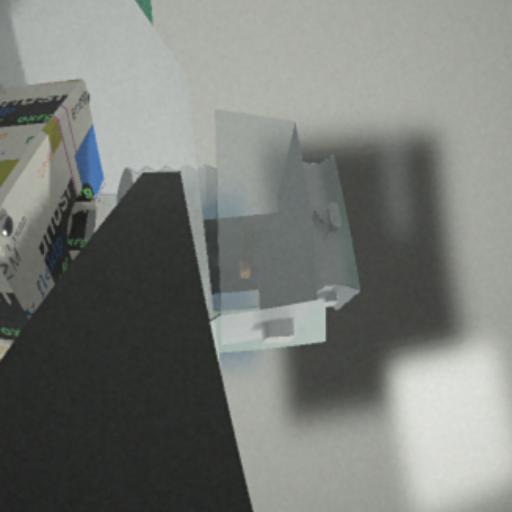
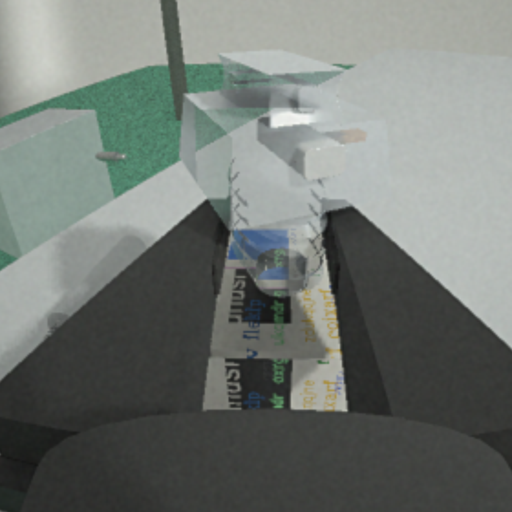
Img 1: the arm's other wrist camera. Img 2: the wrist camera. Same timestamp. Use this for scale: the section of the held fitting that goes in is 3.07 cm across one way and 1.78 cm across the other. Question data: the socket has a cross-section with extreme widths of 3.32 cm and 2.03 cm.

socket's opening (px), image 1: (83,222)
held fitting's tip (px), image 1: (94,240)
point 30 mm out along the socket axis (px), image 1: (169,221)
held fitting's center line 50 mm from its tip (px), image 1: (255,236)
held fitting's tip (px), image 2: (274,272)
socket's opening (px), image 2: (281,270)
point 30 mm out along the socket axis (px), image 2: (282,202)
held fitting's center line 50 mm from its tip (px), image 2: (274,141)
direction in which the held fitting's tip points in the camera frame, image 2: [0.00, 0.90, 0.44]
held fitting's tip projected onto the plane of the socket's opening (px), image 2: (274,288)
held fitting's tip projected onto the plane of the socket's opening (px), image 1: (72,240)
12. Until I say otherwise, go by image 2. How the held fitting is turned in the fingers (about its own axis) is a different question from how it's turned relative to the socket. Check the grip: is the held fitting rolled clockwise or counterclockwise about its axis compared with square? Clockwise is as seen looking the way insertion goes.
counterclockwise
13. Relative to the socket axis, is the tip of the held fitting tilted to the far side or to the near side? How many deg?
0°
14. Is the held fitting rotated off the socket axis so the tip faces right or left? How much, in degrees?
0°
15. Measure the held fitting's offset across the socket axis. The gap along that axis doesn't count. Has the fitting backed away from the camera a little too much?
No
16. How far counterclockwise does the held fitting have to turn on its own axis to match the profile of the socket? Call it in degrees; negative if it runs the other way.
-24
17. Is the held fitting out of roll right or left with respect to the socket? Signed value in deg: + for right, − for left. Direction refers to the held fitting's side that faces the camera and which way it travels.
24
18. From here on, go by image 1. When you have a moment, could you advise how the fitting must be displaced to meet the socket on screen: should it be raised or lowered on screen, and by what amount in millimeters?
Raised, 5.8 mm
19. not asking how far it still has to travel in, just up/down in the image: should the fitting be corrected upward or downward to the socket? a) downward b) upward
b
